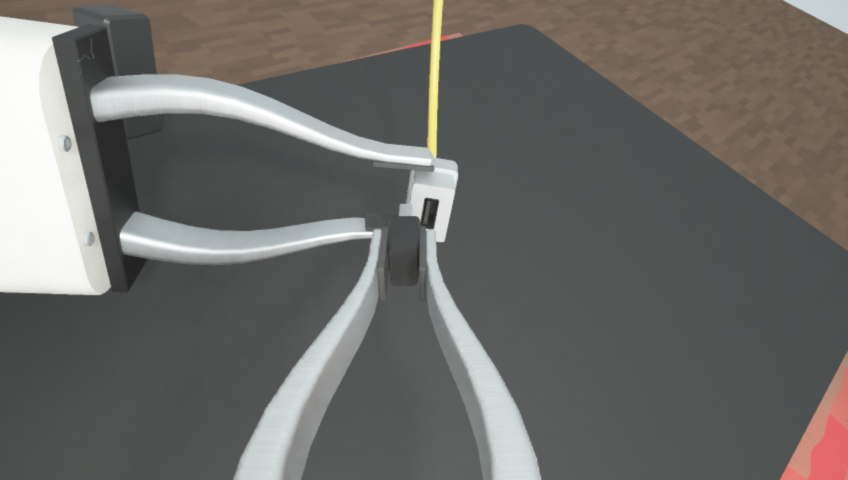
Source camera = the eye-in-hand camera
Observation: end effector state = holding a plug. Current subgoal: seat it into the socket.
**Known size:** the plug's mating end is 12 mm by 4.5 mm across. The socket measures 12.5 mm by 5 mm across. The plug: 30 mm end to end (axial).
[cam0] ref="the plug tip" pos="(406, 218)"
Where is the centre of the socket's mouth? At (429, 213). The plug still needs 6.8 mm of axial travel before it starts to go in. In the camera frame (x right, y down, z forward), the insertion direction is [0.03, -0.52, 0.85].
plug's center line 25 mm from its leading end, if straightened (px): (401, 257)

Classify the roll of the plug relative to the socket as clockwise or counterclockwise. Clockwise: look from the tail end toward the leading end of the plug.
counterclockwise

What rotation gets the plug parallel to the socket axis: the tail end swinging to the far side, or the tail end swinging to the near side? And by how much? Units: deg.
near side, 1 degree
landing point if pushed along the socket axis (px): (407, 209)
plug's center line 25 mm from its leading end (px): (404, 258)
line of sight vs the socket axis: 28 degrees

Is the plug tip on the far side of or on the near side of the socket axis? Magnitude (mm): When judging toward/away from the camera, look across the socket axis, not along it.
near side, 1 mm
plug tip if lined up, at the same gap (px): (428, 222)
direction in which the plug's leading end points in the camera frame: [0.00, -0.55, 0.84]
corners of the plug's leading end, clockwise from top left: (399, 203), (412, 203), (413, 232), (400, 232)
